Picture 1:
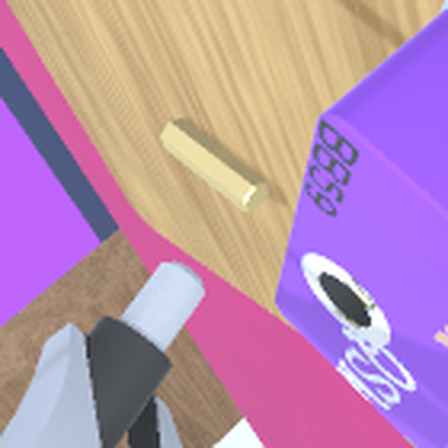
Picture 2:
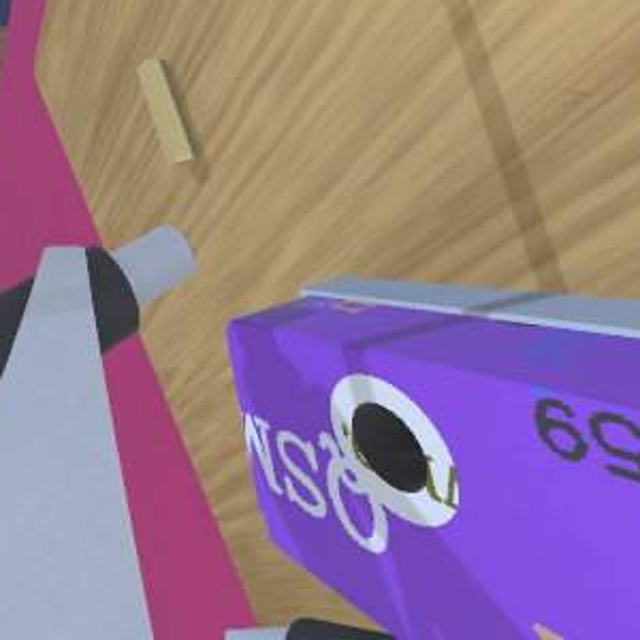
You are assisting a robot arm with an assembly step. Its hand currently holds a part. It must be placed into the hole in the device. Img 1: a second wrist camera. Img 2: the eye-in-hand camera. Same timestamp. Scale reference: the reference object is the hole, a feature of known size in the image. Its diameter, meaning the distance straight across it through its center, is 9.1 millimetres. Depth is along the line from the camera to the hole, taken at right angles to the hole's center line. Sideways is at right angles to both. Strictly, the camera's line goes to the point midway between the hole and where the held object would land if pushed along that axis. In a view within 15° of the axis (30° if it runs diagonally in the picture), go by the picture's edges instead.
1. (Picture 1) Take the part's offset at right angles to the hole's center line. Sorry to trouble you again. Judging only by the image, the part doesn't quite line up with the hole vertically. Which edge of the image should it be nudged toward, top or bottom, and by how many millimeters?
Bottom, 17.6 mm
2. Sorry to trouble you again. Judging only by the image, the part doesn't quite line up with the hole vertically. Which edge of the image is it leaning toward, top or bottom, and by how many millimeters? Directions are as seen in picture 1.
Top, 17.6 mm
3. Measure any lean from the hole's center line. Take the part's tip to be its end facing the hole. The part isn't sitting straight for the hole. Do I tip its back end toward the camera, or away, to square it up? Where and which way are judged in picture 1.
Away
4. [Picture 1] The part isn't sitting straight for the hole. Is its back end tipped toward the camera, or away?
Toward
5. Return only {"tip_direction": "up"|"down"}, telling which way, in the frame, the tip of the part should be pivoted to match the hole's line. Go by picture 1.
{"tip_direction": "down"}
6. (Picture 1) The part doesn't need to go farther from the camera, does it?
No, it doesn't.
